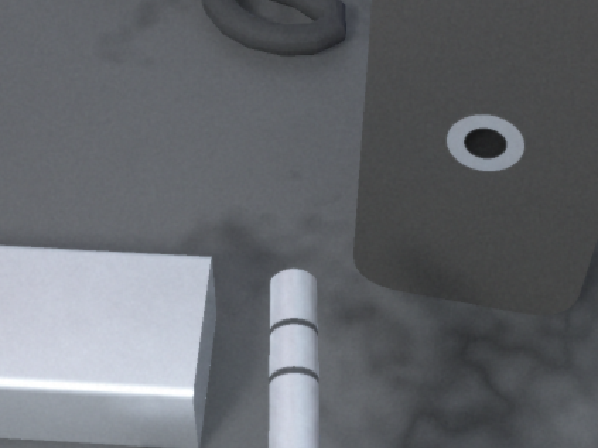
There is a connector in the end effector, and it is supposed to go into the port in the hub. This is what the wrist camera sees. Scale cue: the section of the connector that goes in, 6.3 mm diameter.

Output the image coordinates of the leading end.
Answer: (293, 278)

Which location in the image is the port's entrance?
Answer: (485, 143)

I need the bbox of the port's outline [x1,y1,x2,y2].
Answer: [463, 127, 507, 158]

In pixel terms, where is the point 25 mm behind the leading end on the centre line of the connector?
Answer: (294, 437)

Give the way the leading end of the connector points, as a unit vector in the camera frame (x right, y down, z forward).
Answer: [0.00, -0.81, 0.59]

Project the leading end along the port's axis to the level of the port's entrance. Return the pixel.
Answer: (347, 92)

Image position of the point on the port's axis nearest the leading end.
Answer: (449, 334)

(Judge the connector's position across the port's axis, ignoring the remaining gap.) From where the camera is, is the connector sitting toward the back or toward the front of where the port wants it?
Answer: front

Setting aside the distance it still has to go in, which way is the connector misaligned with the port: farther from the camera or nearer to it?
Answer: Nearer

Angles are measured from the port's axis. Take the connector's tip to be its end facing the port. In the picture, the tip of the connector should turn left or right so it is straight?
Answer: right

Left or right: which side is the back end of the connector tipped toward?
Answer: Right

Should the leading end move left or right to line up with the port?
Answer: right

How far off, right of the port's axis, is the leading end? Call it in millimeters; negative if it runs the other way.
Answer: -23
